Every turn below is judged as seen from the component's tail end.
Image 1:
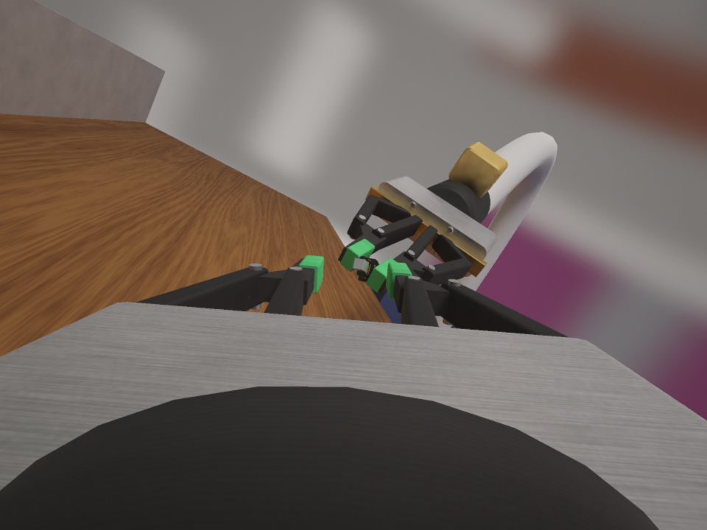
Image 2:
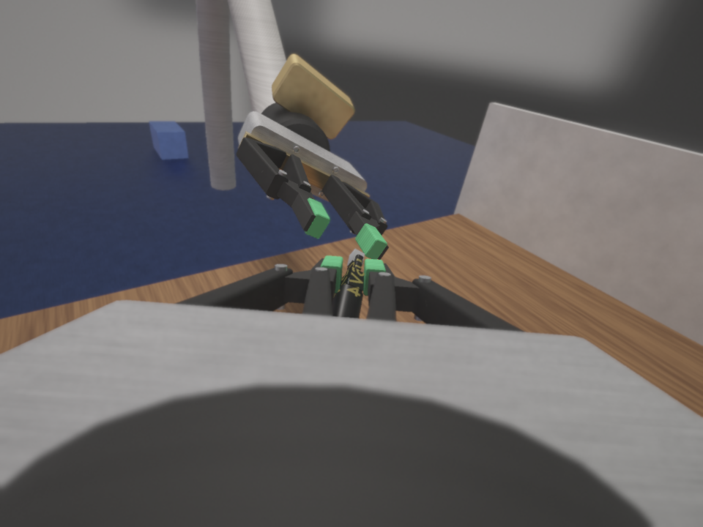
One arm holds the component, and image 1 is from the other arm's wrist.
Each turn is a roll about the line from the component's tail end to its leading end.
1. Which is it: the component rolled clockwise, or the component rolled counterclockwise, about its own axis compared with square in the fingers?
Clockwise
